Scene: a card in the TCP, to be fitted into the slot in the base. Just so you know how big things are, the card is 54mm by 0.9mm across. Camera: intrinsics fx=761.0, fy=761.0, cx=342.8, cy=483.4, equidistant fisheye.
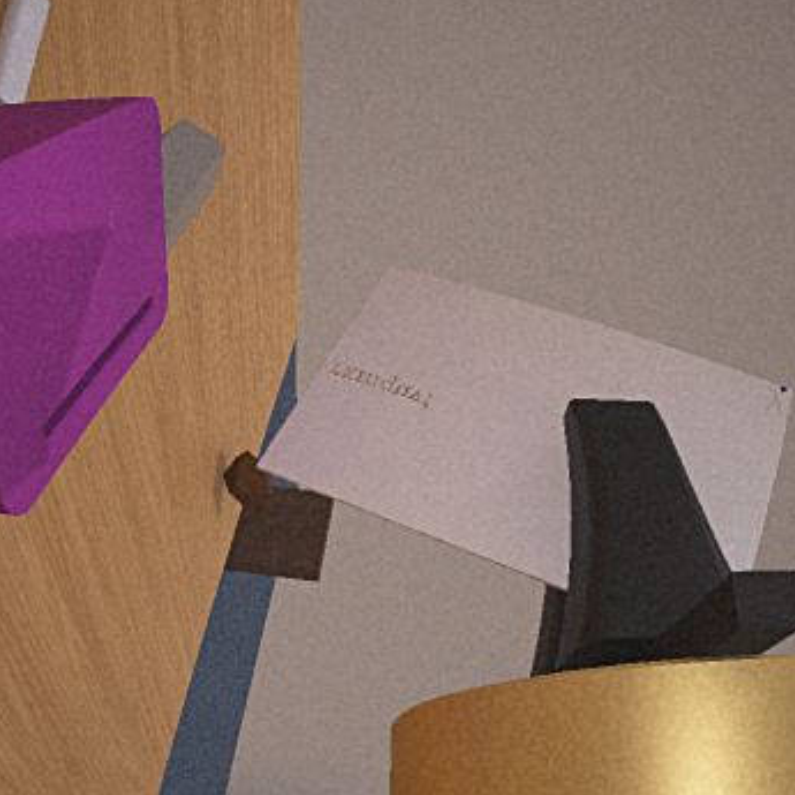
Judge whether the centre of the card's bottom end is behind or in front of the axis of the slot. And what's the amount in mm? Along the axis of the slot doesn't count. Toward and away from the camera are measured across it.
6 mm behind

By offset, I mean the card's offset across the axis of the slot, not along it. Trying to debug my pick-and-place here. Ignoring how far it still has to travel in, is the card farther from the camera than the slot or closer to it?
Farther

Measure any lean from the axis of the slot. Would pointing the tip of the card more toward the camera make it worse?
No

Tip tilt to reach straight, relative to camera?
20° toward the camera.

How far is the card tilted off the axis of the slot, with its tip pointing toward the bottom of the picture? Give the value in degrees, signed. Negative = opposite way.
-11

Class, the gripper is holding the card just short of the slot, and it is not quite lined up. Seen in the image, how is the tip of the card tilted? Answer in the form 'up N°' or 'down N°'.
up 11°

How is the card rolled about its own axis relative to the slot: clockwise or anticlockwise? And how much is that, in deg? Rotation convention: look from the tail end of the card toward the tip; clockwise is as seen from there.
26 degrees anticlockwise
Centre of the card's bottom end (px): [328, 357]
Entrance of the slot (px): [106, 358]
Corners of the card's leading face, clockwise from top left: [386, 269], [386, 272], [260, 462], [259, 459]
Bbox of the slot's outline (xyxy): [44, 295, 153, 442]
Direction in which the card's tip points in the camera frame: [-0.86, -0.34, 0.37]
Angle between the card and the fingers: 64 degrees
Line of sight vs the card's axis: 64 degrees
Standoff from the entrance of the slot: 43 mm
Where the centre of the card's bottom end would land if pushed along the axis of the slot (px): [120, 341]
